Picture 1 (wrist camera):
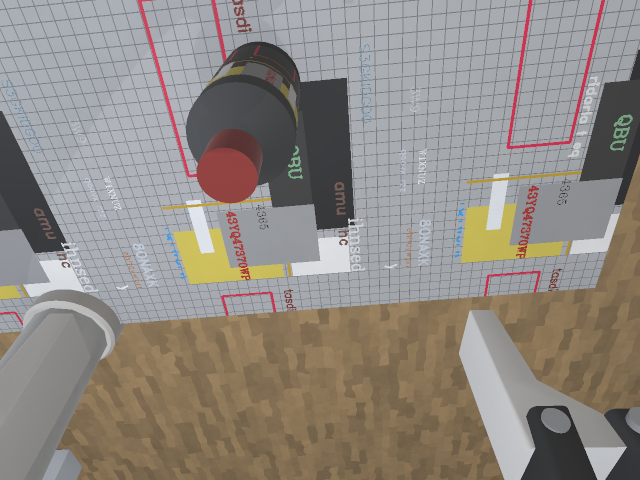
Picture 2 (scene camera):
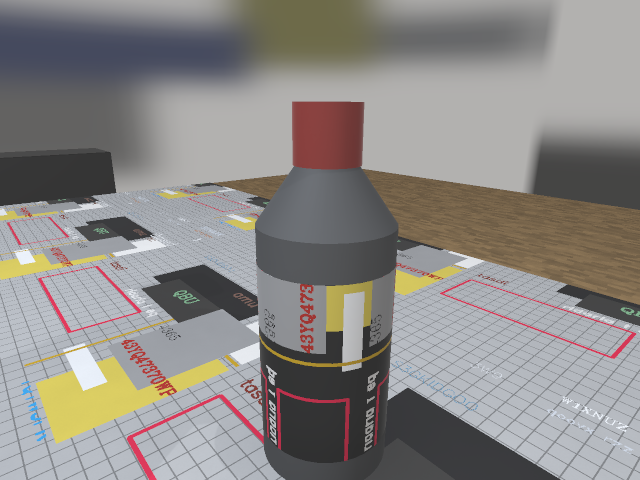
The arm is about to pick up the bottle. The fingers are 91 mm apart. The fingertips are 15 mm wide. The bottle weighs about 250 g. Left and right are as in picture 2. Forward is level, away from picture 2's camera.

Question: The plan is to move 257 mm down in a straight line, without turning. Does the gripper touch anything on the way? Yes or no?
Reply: Yes
